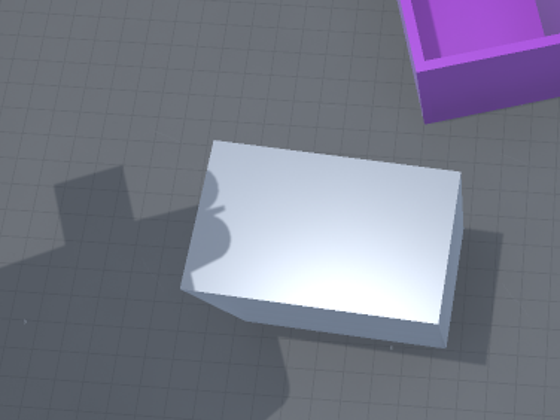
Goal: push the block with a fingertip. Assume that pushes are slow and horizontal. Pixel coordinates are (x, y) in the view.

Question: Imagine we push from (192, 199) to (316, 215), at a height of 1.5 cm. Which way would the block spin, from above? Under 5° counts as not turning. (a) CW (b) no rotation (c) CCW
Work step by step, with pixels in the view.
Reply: In the view, it goes mostly right.
The center of mass is at (341, 254). Projected to the push's height, it's at (349, 266).
The push's line passes above the center of mass.
Pushing right, above the center of mass, turns it clockwise.
Answer: a
